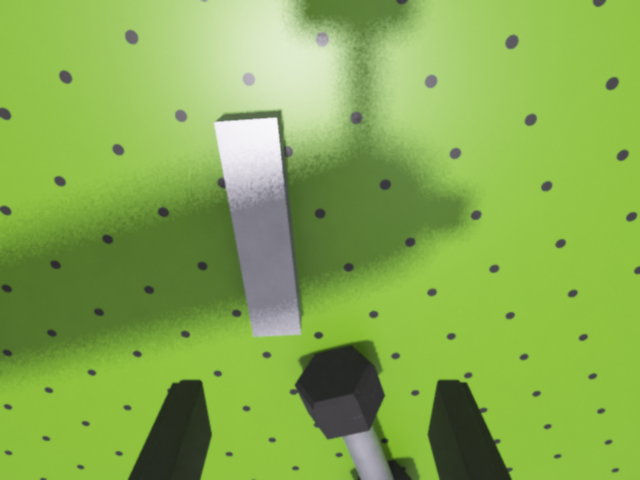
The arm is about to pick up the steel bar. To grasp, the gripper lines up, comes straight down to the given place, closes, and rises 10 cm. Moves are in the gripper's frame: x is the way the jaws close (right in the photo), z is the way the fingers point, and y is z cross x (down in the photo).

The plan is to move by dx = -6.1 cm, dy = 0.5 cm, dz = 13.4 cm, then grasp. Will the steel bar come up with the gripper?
No.

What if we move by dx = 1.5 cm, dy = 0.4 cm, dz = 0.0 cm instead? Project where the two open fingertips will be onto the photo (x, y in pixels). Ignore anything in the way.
(259, 416) and (480, 416)

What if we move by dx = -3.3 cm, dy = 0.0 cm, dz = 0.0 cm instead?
(96, 408) and (320, 408)

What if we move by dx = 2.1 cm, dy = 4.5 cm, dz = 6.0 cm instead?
(294, 369) and (433, 369)
